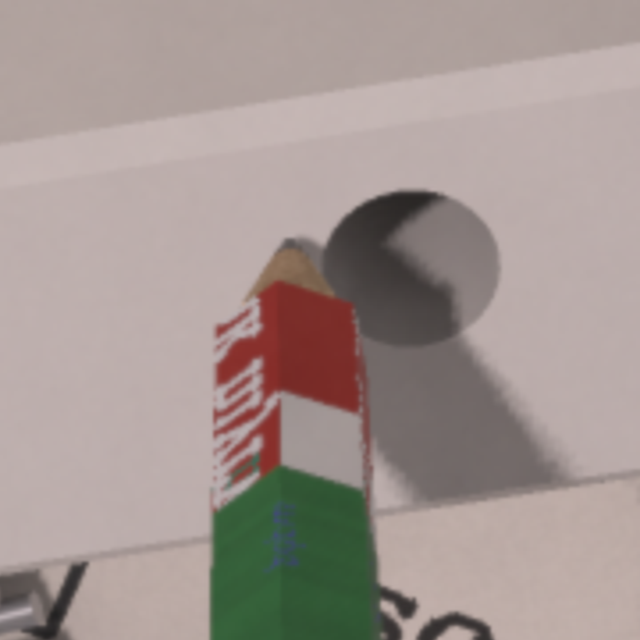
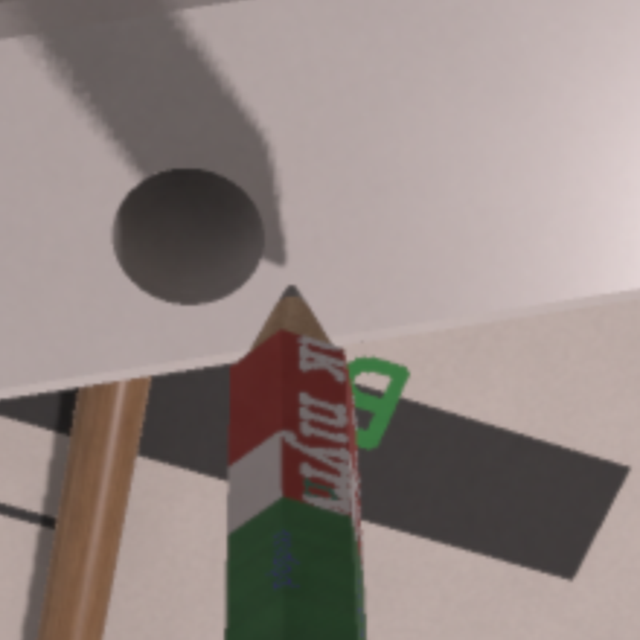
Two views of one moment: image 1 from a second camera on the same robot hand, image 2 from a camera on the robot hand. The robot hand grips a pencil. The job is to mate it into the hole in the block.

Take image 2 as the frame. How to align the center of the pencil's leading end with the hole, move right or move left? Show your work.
Leading end at [291, 290], hole at [188, 237]
Gap along the axis ≈ 2.3 mm
Pushed straight in, it lands at [291, 275]
Its miss has a component of 103.5 px right
Scale that way ≈ 13.61 px/mm
Offset = 103.5 / 13.61 = 7.6 mm
Final answer: Left

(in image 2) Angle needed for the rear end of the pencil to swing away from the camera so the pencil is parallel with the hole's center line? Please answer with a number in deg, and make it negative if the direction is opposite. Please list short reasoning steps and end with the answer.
Leading end at [291, 290]
30 mm back along its center line: [295, 524]
If it were straight, that would be at [295, 511]
The difference has a component of 13.8 px farther from the camera
At about 13.17 px/mm, that's 13.8 / 13.17 = 1.0 mm
Its rear end leans asin(1.0 / 30) = 2° that way, so its leading end points closer to the camera
Final answer: -2

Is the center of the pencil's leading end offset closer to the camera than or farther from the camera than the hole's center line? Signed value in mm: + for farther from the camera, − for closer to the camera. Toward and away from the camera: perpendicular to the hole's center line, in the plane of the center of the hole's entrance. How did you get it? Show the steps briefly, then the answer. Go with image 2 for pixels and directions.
Image 2: leading end at [291, 290], hole at [188, 237]
Image 1: leading end at [289, 244], hole at [410, 269]
Let g be the gap along the axis, d the offset away from image 2's camera, and s the offset to the right in image 2
s ≈ 7.6 mm
In image 2 it looks 3.3 mm out along the axis: 0.45 g + 0.89 d - 0.04 s = 3.3
In image 1 it looks -2.1 mm out along the axis: 0.5 g - 0.86 d - 0.1 s = -2.1
Solving: g = 2.3 mm, d = 2.9 mm
Final answer: +2.9
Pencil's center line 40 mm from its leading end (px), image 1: [297, 610]
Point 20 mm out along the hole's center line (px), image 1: [425, 444]
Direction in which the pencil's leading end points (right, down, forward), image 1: [-0.05, -0.54, 0.84]
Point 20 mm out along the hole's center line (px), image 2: [181, 373]
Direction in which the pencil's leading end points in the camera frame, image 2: [-0.05, -0.59, 0.81]
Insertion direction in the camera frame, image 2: [-0.05, -0.56, 0.83]
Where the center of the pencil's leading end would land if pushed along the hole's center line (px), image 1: [289, 225]
